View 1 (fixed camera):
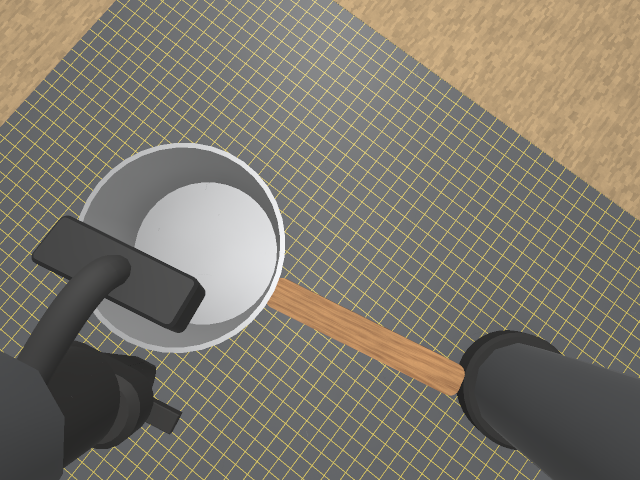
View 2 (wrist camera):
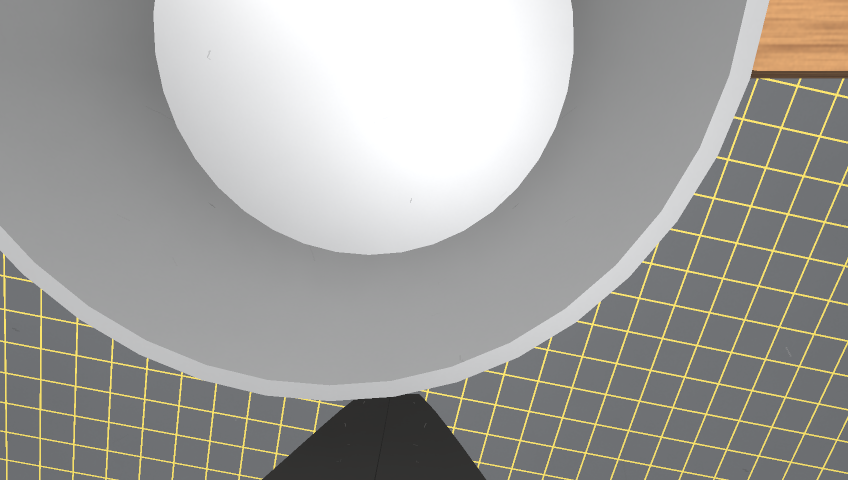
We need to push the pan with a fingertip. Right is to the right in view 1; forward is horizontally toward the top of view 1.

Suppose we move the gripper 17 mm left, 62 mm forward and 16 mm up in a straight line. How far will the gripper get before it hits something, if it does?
About 19 mm
